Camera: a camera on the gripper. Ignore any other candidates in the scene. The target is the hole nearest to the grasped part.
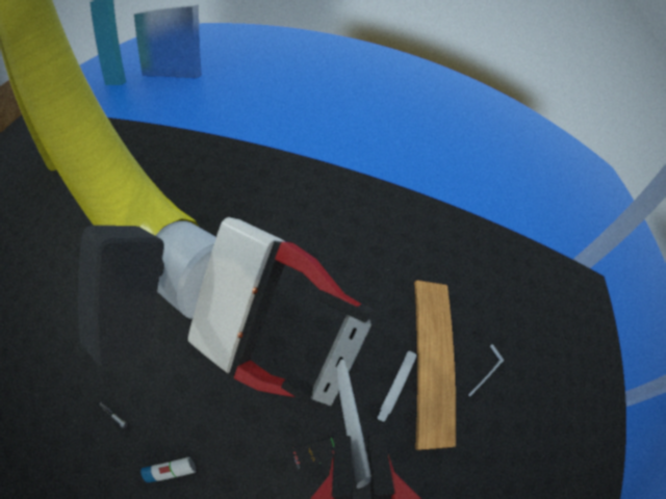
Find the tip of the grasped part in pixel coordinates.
(340, 363)
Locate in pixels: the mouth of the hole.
(339, 362)
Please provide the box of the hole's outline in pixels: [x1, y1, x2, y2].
[335, 356, 343, 367]
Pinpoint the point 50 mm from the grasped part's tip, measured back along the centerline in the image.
(353, 432)
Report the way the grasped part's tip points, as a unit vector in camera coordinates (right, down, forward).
[-0.09, -0.27, 0.96]
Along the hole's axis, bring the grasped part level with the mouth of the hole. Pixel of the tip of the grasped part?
(340, 359)
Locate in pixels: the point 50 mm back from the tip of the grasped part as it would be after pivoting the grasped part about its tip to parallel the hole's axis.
(339, 417)
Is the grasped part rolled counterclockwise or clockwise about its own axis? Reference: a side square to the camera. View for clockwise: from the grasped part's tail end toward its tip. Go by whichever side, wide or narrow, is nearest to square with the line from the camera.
Clockwise
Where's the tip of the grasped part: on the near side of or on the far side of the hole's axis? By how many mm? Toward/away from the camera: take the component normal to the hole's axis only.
Near side, 2 mm
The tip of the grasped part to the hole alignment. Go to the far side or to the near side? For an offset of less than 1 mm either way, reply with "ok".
Far side
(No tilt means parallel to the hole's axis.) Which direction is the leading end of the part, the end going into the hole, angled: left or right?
left
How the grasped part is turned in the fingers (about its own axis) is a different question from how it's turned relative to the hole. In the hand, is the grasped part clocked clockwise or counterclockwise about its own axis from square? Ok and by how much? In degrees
Clockwise, 25°
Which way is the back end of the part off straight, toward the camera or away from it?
Away from the camera, by 11°.
